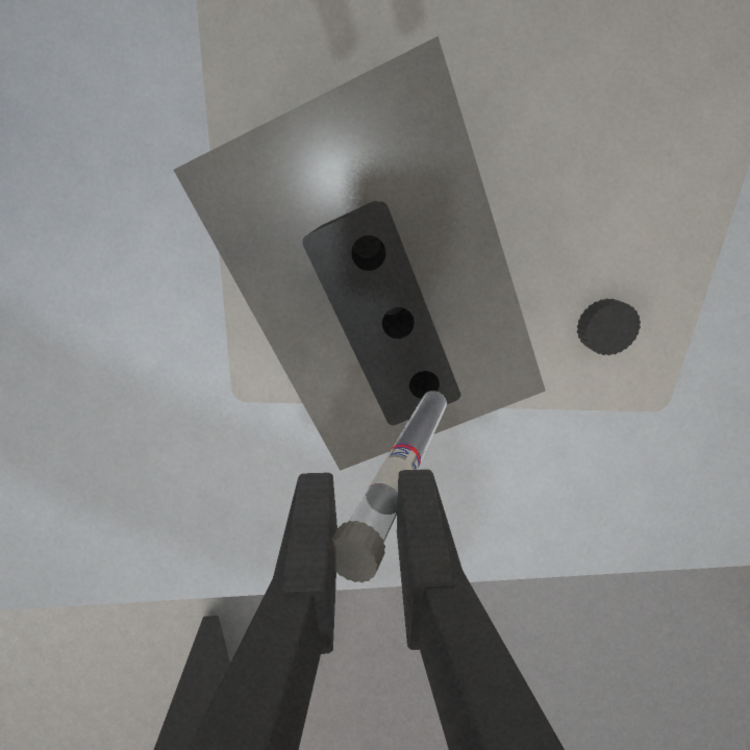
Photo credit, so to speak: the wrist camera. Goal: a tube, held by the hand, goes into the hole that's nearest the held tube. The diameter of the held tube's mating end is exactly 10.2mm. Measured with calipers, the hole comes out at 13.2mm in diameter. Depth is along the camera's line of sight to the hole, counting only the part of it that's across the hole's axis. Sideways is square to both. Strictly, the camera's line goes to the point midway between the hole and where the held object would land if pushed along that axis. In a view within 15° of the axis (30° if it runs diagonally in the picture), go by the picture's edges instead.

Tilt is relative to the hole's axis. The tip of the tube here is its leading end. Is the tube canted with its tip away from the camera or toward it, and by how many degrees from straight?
Tip away from the camera, 8°
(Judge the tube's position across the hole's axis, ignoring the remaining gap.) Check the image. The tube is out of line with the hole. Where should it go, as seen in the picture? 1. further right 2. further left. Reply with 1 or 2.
2
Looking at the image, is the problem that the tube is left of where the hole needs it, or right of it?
It's right of it.
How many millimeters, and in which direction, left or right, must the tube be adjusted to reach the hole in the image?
2 mm, left
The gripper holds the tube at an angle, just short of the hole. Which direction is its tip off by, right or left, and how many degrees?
Right, 20 degrees
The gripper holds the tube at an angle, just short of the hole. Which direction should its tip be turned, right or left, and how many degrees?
Left, 20 degrees
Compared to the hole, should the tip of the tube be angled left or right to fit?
Left.
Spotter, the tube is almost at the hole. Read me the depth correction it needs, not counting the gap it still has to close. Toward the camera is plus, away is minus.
+4 mm
